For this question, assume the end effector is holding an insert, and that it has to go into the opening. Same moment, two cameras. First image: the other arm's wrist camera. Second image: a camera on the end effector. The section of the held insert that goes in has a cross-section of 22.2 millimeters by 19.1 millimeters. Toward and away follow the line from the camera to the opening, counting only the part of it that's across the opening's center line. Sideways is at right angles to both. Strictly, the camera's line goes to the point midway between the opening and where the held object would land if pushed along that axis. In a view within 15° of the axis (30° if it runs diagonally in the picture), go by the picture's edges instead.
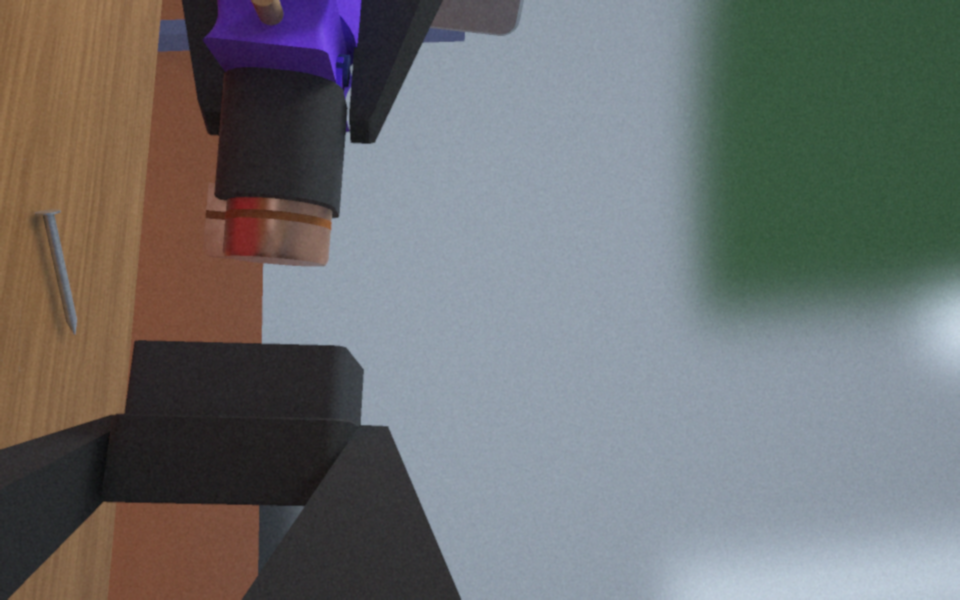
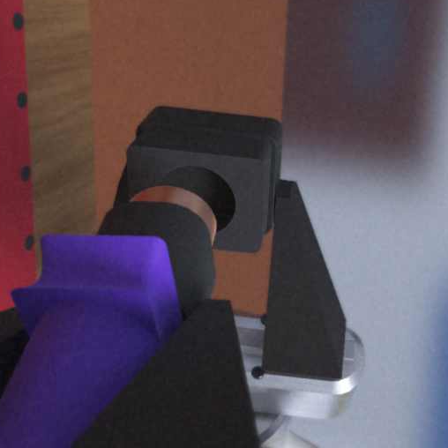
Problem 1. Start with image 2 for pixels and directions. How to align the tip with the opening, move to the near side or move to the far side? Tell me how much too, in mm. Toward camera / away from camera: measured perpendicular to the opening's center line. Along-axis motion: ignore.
5.5 mm to the far side
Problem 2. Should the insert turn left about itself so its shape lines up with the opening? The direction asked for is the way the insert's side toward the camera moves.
No
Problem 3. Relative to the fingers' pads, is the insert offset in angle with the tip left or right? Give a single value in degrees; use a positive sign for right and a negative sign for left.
-2.2
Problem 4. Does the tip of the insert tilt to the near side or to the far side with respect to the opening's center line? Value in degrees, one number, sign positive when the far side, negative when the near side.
-10.2
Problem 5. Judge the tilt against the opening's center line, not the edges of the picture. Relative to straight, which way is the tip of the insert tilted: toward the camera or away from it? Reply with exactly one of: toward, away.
toward
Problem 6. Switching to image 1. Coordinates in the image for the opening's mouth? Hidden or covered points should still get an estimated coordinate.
(260, 357)
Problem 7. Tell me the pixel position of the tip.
(276, 261)
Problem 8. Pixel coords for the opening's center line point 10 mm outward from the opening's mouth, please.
(265, 300)
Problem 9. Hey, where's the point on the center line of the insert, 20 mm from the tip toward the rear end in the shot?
(284, 155)
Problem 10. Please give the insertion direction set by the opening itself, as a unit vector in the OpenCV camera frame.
[-0.02, 0.97, -0.24]
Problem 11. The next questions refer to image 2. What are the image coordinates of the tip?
(172, 218)
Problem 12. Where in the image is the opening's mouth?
(195, 201)
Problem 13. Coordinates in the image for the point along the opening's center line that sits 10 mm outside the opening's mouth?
(185, 222)
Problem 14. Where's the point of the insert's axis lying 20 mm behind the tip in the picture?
(149, 288)
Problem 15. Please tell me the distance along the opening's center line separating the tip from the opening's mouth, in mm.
19.1
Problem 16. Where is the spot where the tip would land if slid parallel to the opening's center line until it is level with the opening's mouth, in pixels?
(194, 179)
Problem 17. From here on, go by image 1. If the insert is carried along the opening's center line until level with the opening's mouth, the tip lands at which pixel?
(266, 362)
